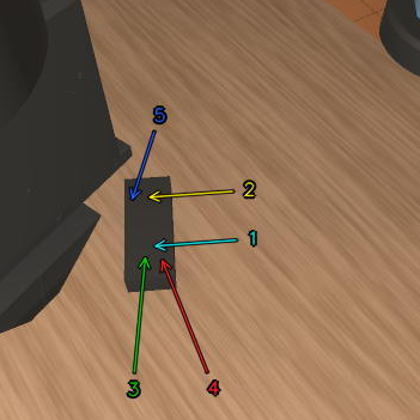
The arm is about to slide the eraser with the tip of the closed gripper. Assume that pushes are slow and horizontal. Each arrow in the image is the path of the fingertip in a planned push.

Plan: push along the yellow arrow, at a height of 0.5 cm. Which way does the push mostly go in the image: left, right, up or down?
left

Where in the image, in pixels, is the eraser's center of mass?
[149, 232]

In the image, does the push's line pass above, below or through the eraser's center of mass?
Above it

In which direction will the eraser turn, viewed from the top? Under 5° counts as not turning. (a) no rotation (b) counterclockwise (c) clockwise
b
